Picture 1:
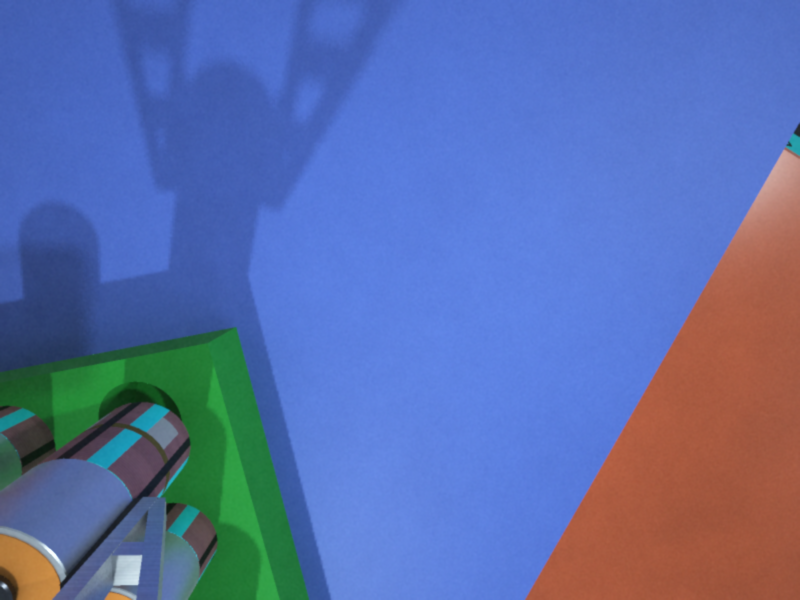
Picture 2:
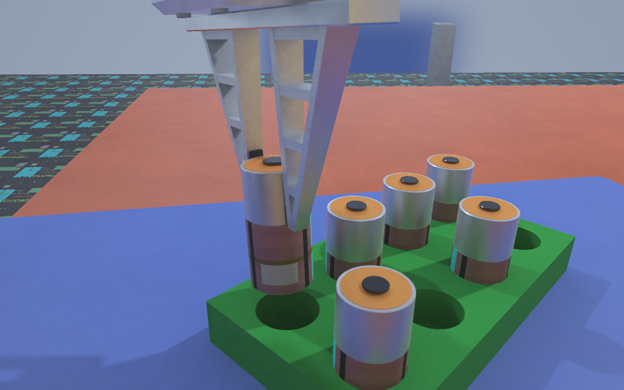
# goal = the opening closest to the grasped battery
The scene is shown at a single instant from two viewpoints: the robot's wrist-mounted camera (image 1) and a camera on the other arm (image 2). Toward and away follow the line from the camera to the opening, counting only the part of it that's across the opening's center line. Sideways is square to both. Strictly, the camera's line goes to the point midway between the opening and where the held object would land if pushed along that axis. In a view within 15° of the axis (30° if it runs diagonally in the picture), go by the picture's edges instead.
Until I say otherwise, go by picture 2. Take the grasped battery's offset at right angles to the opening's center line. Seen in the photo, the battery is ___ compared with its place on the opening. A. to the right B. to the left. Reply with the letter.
B
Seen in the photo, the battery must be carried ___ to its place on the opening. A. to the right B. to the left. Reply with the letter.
A
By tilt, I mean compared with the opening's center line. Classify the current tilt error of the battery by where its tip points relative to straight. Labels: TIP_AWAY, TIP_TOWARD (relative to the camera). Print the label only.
TIP_TOWARD
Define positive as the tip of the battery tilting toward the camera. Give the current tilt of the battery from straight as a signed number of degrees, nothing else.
4.6
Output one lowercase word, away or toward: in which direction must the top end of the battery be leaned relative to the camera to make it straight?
toward
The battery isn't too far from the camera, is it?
Yes, it is.
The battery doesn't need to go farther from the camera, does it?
No, it doesn't.
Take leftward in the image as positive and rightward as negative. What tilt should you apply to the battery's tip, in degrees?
2.5°
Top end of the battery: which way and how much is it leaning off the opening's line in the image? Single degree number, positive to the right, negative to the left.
-2.5°
